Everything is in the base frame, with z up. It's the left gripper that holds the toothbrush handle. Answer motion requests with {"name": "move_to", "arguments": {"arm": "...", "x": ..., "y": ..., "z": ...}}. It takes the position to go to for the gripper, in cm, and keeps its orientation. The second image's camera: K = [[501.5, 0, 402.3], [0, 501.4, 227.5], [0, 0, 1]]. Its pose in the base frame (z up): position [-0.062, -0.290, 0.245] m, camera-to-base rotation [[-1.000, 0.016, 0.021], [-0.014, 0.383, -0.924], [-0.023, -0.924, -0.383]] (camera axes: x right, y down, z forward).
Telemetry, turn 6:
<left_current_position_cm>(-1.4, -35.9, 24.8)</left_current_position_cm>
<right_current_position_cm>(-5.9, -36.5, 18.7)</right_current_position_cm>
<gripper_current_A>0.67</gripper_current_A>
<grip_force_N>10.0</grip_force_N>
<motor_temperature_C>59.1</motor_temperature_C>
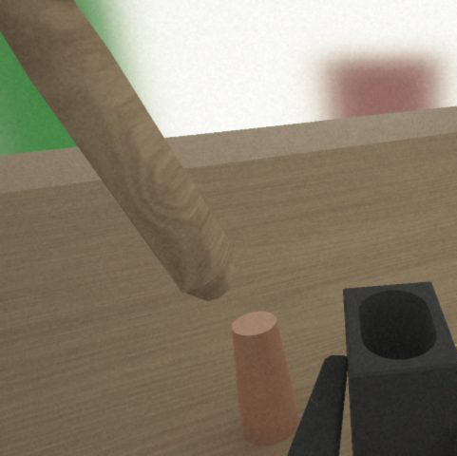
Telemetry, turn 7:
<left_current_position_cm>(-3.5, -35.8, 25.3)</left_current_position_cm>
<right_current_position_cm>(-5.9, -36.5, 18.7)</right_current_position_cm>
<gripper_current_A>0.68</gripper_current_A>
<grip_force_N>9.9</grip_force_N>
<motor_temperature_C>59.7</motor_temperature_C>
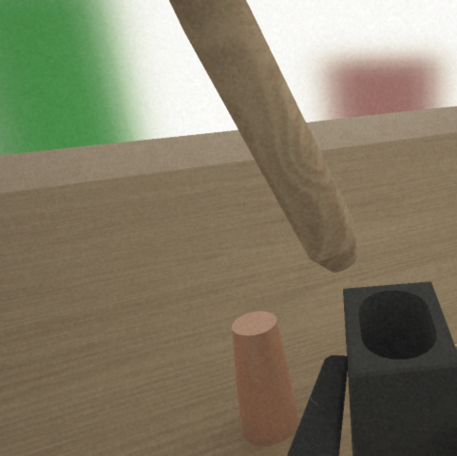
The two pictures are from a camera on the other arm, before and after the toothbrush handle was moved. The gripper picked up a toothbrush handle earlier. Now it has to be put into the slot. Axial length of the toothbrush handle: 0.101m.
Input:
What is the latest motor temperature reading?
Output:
59.7 C

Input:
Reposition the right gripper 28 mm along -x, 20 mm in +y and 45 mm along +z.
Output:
{"name": "move_to", "arguments": {"arm": "right", "x": -8.7, "y": -34.5, "z": 23.2}}

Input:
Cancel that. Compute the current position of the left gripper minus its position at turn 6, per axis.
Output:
(-2.1, 0.1, 0.5)
